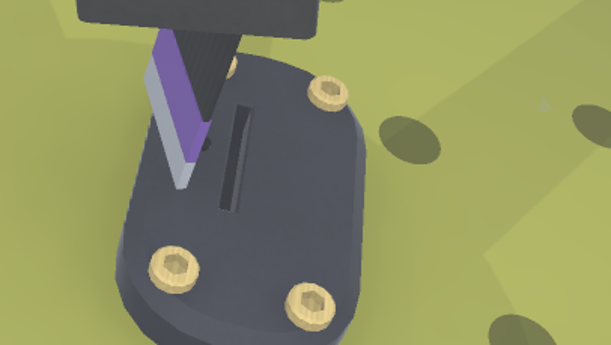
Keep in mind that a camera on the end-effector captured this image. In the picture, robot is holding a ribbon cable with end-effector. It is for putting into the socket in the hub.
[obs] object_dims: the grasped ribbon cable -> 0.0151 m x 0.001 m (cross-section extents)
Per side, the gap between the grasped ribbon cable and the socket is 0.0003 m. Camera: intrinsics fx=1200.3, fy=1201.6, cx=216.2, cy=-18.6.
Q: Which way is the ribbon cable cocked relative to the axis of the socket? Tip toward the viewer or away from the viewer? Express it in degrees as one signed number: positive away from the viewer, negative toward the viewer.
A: 1
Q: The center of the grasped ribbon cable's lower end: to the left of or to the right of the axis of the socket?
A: Left
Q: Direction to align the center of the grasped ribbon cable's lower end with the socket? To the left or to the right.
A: Right
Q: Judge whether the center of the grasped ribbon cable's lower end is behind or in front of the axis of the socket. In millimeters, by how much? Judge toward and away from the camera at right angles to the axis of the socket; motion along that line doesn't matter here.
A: In front, 2.5 mm
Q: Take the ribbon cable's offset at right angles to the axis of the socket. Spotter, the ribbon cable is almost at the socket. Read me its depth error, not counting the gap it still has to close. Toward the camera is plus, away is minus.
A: +2.5 mm
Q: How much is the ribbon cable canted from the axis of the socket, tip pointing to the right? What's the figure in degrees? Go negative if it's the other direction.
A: -1
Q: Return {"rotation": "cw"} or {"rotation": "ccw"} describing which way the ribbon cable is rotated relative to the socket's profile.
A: {"rotation": "ccw"}
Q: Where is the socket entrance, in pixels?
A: (236, 153)
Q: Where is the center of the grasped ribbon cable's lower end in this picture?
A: (163, 131)
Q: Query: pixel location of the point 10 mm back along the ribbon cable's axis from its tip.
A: (187, 64)
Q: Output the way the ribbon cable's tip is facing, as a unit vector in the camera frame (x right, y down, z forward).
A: [-0.26, 0.74, 0.62]
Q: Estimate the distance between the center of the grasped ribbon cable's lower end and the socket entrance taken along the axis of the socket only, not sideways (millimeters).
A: 2.0 mm
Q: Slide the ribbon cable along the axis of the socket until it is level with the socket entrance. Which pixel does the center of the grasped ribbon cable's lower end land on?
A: (159, 144)
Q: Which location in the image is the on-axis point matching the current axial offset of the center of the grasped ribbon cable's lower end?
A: (241, 140)
